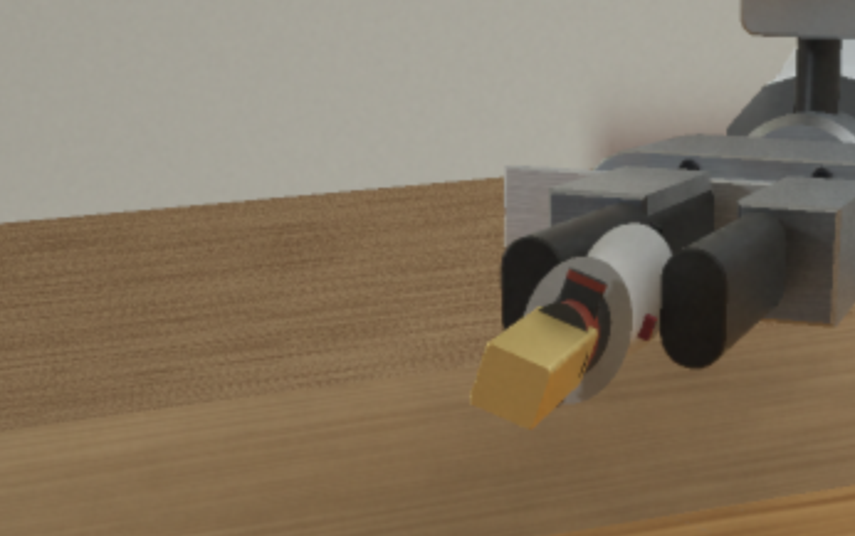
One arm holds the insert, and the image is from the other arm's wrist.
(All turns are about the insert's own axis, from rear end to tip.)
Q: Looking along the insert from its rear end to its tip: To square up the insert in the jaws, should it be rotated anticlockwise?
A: No
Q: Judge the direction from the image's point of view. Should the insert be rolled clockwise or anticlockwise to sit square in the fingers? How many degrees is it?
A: 20 degrees anticlockwise
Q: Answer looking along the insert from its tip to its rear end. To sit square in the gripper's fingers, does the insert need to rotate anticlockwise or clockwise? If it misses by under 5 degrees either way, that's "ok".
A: Anticlockwise
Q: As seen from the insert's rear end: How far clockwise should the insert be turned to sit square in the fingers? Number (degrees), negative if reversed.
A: 20
